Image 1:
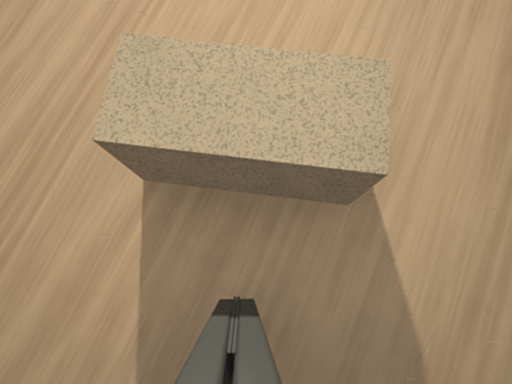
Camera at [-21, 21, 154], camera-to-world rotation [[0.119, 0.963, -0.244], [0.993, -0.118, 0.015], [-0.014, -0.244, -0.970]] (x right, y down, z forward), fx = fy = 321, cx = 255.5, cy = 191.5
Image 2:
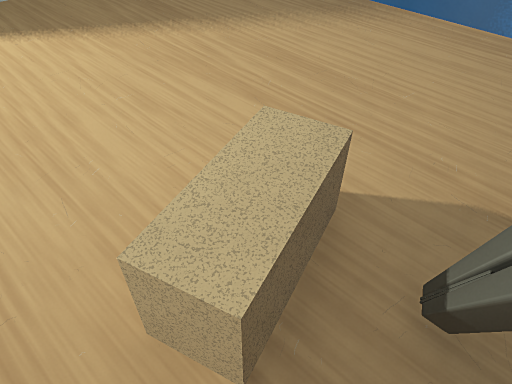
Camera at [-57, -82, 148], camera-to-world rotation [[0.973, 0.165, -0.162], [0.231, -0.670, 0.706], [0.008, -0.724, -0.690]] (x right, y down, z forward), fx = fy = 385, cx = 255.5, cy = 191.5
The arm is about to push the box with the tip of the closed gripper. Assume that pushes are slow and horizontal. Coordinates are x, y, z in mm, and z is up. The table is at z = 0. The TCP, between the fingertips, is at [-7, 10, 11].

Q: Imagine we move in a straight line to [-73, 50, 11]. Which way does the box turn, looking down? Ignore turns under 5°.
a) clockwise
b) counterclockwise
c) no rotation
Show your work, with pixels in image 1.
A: The push goes from [237, 311] to [308, 152].
In image 1, it goes mostly up.
The center of mass is at [248, 129]. Projected to the push's height, it's at [249, 141].
The push's line passes right of the center of mass.
Pushing up, right of the center of mass, turns it counterclockwise.
Answer: b
